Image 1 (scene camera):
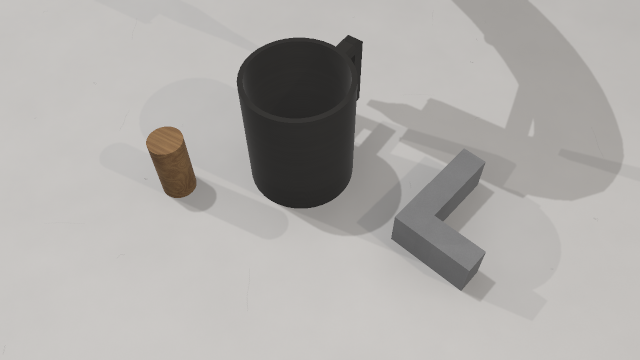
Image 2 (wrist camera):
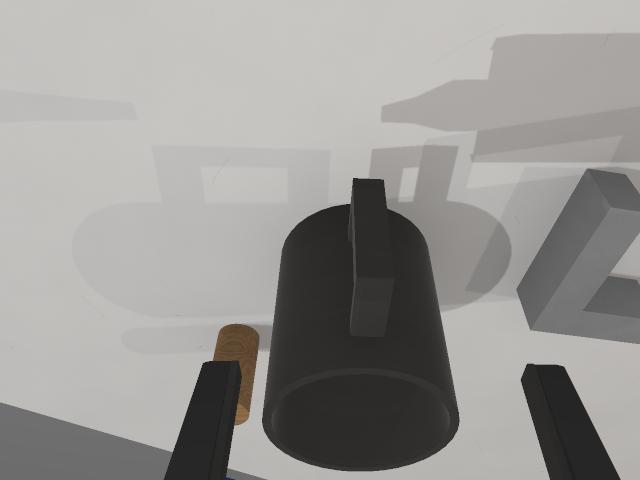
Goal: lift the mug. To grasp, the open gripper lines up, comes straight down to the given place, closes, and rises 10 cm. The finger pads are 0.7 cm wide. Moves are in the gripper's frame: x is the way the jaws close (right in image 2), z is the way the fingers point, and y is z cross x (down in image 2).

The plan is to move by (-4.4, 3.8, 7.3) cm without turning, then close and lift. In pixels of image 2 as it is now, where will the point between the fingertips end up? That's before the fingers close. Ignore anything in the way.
(252, 267)

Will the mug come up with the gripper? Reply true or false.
false

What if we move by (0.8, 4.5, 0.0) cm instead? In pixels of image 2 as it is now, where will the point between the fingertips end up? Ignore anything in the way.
(400, 460)

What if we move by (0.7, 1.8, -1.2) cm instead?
(410, 456)

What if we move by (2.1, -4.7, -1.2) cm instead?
(532, 260)

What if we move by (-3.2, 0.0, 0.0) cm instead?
(249, 367)
